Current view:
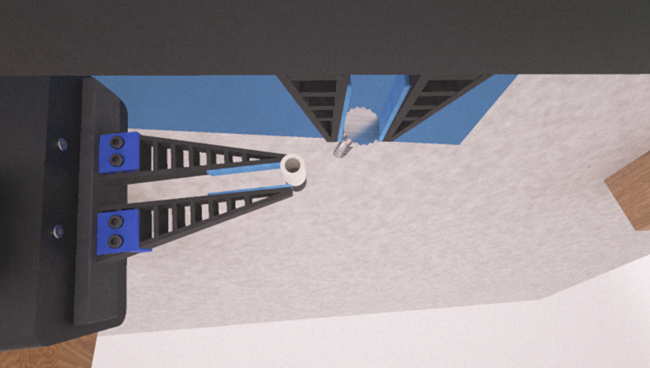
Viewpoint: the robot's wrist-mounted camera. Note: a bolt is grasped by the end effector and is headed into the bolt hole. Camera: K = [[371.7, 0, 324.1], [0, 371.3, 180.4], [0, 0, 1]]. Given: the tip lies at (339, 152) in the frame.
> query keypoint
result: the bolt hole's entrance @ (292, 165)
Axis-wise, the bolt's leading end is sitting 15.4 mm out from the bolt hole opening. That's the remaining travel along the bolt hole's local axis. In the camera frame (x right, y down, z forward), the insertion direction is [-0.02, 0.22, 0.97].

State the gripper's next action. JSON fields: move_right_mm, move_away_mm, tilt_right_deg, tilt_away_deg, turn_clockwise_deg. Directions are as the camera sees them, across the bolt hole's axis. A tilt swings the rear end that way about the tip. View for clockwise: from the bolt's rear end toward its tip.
{"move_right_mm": -17.7, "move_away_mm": -0.3, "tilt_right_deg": -11, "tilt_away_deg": 0, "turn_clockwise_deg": 0}
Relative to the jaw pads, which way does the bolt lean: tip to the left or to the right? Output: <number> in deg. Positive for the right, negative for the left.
-11
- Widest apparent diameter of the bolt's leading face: 13 px
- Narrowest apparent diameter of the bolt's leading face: 12 px
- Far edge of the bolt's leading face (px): (339, 145)
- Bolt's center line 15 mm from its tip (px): (351, 138)
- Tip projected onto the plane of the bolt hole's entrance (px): (337, 163)
